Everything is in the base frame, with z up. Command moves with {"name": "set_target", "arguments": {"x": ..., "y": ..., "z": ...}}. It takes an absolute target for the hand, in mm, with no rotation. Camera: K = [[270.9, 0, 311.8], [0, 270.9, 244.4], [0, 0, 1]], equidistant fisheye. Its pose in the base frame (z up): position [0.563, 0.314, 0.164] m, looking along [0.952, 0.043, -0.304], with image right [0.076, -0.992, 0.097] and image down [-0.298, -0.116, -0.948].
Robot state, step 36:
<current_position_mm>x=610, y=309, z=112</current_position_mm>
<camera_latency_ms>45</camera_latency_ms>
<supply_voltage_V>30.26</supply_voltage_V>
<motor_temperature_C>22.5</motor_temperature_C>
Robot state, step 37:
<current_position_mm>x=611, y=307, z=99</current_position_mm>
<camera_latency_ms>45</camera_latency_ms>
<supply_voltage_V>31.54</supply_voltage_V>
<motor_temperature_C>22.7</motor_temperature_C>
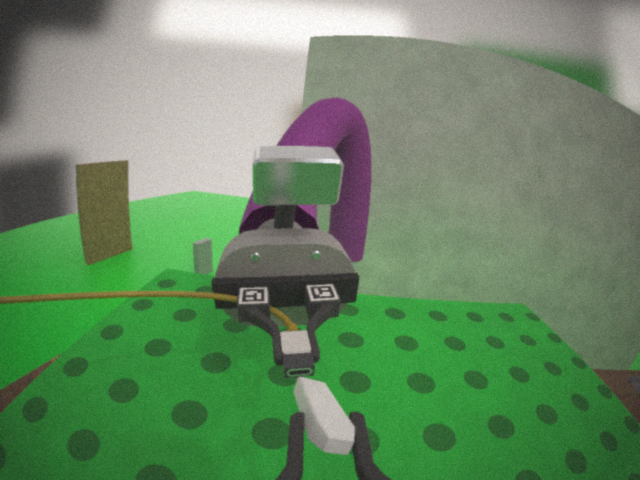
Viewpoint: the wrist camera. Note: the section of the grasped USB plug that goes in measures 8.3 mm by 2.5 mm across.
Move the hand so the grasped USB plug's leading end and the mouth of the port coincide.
{"name": "set_target", "arguments": {"x": 616, "y": 310, "z": 99}}
